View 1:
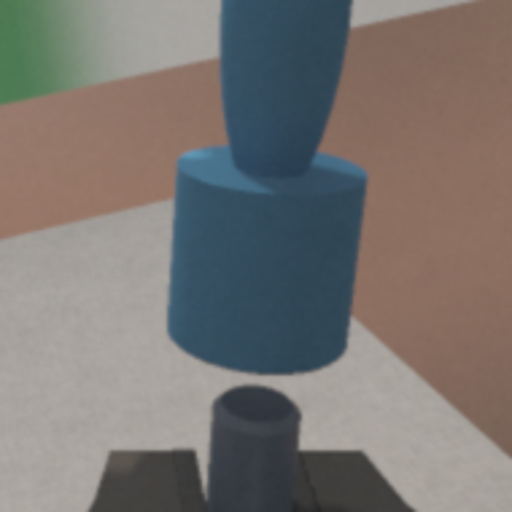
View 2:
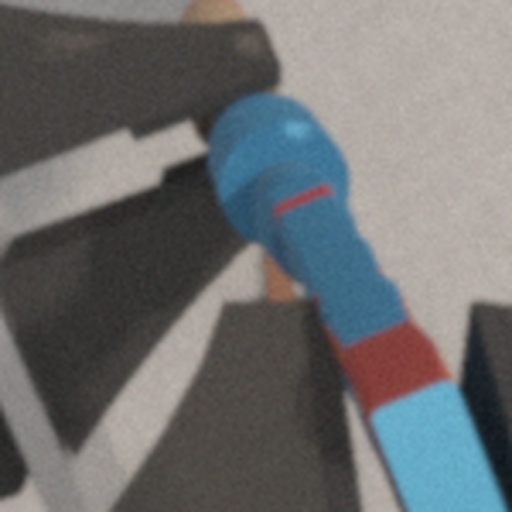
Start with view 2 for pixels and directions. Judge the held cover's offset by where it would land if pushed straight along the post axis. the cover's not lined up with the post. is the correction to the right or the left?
to the left
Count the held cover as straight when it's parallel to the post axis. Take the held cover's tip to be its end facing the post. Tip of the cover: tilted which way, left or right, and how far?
3° to the left
